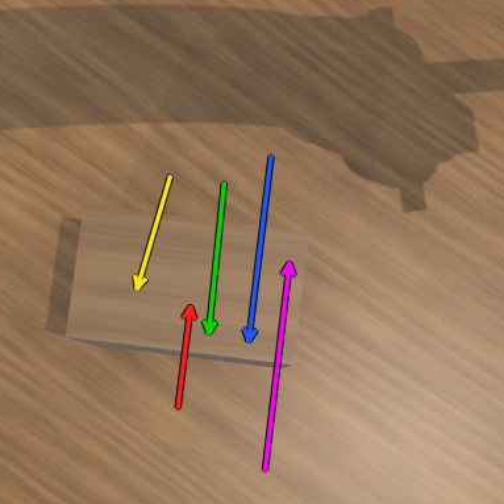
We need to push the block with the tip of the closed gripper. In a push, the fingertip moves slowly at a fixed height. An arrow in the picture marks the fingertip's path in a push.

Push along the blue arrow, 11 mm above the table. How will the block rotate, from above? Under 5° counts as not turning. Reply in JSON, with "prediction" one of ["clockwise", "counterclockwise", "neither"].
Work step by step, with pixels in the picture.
The push goes from (270, 157) to (248, 340).
In the picture, it goes mostly down.
The center of mass is at (190, 293). Projected to the push's height, it's at (191, 299).
The push's line passes right of the center of mass.
Pushing down, right of the center of mass, turns it clockwise.
Answer: {"prediction": "clockwise"}
